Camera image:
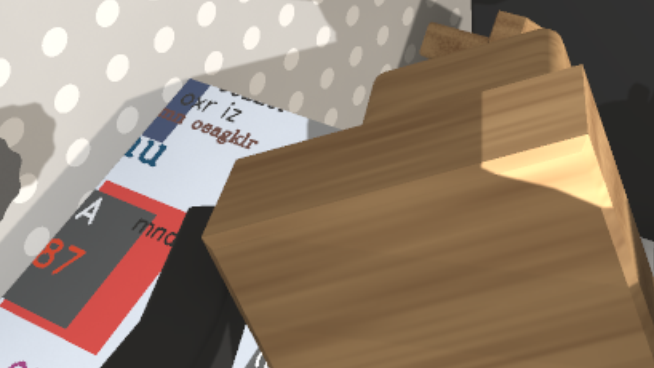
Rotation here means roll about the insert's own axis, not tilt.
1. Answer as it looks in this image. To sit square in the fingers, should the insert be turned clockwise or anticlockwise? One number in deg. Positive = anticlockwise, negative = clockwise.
-19
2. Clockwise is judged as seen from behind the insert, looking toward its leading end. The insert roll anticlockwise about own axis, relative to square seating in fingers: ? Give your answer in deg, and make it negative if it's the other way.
+19
